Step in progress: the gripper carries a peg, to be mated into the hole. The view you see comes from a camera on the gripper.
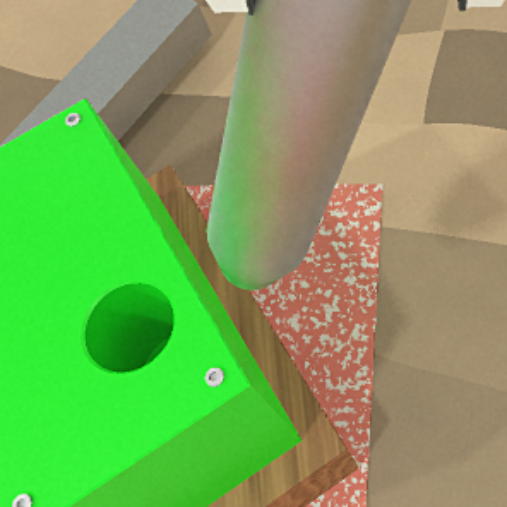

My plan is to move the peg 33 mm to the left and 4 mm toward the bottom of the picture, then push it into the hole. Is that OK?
No. Tilt the peg's rear end 21° to the left and 4° toward the bottom of the picture, pivoting on its leading end. Then make that move, and guide it straight in.
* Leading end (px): (250, 261)
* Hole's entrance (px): (128, 325)
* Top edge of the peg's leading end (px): (252, 233)
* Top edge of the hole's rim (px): (134, 282)
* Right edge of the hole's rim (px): (172, 323)
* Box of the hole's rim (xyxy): [83, 281, 172, 371]
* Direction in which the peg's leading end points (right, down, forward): [-0.23, 0.55, 0.80]
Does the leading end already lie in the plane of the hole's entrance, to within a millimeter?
No
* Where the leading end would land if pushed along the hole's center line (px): (276, 302)
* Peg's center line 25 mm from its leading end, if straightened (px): (214, 201)
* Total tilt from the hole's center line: 22°
